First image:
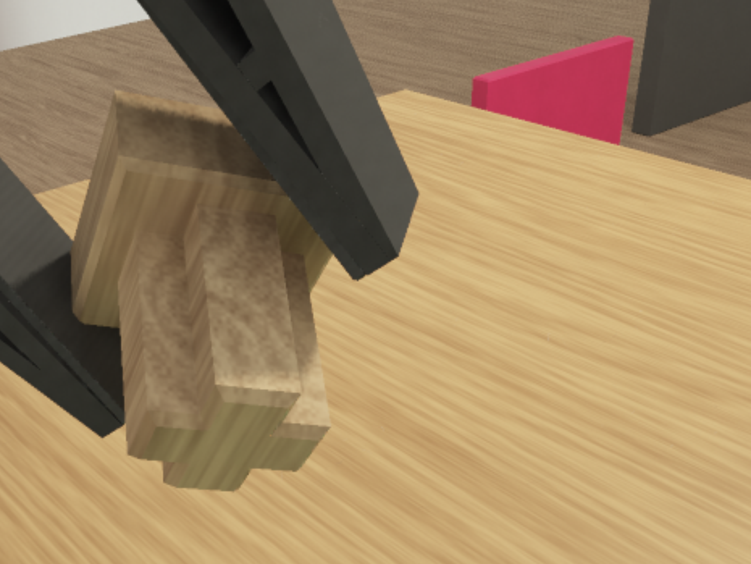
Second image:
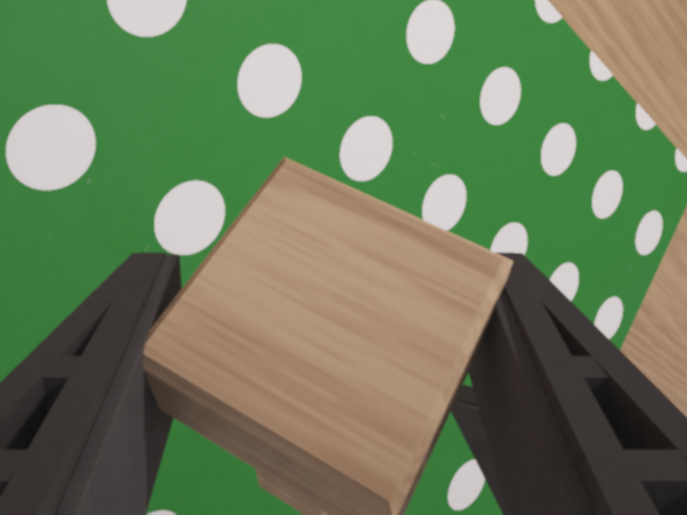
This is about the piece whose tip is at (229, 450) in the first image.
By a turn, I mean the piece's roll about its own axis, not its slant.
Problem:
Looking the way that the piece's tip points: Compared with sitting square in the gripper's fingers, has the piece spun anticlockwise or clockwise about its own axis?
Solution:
Clockwise
